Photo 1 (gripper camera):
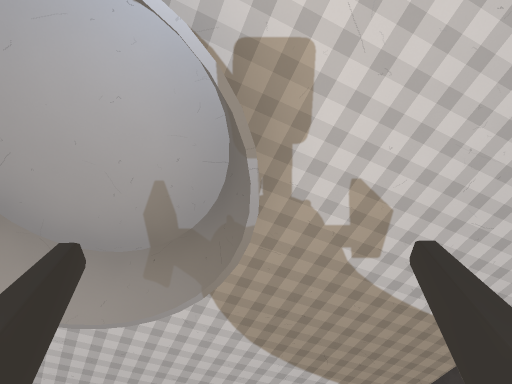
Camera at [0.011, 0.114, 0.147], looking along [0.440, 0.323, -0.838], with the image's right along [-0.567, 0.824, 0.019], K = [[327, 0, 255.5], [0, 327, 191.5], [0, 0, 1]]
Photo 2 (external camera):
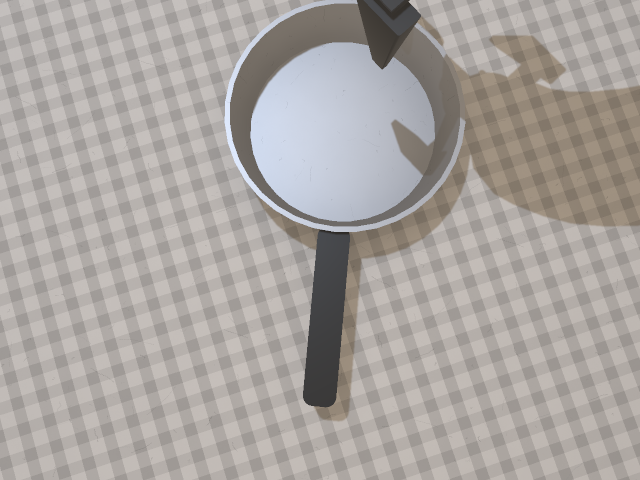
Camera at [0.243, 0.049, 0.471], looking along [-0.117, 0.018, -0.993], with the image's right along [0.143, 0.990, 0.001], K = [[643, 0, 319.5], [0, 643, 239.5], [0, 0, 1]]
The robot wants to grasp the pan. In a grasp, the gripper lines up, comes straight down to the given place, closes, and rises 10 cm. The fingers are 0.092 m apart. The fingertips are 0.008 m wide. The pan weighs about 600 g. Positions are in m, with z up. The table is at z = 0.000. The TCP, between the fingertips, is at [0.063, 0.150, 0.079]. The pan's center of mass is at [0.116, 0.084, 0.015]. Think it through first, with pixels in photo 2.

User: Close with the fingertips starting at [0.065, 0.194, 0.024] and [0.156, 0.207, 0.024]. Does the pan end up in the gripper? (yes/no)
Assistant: Open fingertips: [481, 43] and [521, 162]
Their height above the table: 0.024 m
Way in: clear.
Between the pads: nothing. They close 0.027 m to the side of it.
Answer: no
